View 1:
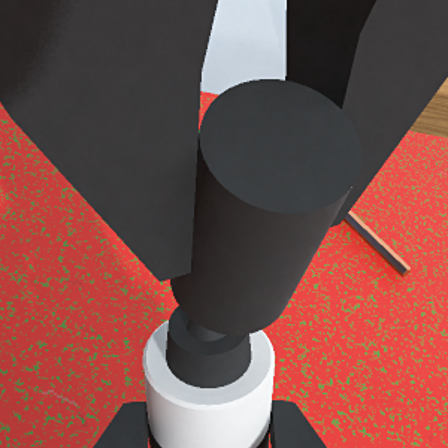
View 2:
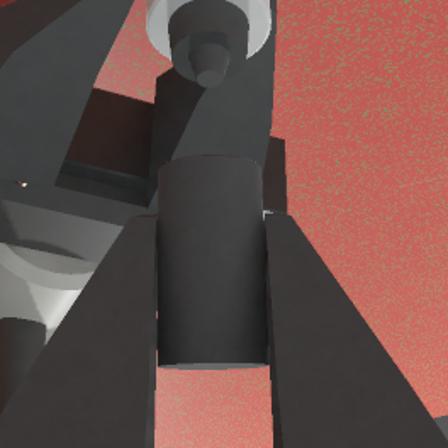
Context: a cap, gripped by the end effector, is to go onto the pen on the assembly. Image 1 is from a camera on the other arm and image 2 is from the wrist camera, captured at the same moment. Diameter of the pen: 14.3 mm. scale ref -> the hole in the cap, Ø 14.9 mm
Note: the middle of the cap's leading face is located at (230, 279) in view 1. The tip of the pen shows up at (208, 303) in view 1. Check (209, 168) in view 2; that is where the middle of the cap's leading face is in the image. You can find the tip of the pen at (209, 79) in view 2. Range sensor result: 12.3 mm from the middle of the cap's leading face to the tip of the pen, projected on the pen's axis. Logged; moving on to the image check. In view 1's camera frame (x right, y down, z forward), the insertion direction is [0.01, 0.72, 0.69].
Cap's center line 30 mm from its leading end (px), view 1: (279, 146)
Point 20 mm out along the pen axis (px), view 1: (207, 200)
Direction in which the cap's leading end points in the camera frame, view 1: [-0.13, 0.45, 0.88]
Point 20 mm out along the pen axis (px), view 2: (212, 177)
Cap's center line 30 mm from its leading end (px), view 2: (213, 362)
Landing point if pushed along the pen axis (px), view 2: (208, 111)
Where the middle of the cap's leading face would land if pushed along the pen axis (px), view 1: (229, 339)

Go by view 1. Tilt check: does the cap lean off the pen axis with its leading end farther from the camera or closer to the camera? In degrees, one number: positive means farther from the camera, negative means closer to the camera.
+19

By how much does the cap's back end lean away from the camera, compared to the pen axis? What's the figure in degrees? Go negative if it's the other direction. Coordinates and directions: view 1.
-19

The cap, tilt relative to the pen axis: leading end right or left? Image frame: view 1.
Left

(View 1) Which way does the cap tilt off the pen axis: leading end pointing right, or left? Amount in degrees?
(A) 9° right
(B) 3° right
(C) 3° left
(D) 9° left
D

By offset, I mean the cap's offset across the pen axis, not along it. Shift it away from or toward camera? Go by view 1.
Away

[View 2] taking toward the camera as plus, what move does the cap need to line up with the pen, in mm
+8 mm

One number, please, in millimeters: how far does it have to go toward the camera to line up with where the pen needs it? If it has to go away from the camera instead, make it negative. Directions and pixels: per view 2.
+8 mm
